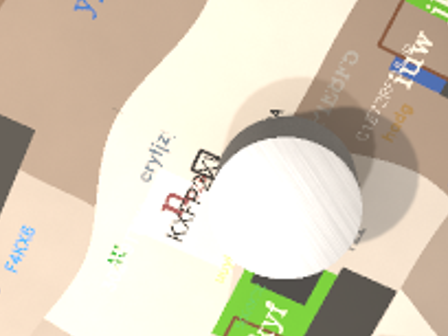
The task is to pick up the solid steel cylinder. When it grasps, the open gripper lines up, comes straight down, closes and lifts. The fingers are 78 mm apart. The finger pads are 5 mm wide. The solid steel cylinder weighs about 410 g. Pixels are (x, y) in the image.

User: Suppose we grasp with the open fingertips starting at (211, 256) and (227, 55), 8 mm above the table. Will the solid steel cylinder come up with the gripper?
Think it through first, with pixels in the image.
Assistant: Way in: clear.
The fingers overlap it by 16 mm from their tips.
They only catch its edge, so the first finger pushes it aside.
Answer: No
